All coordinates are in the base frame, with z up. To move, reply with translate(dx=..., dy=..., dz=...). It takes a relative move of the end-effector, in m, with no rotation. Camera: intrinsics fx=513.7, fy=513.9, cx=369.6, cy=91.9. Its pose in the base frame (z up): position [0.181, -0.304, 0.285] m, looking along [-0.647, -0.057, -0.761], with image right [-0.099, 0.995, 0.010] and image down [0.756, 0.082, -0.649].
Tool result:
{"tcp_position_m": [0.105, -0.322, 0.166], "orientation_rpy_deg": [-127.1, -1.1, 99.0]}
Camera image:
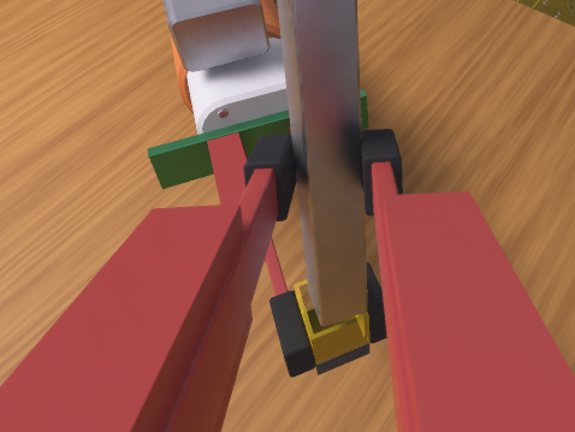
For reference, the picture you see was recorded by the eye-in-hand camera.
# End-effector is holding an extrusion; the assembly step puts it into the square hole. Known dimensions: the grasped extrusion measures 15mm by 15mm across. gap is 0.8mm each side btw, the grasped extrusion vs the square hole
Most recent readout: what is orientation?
[-127.1, -1.1, 99.0]

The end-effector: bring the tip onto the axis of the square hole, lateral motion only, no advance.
translate(dx=-0.003, dy=-0.003, dz=0.000)
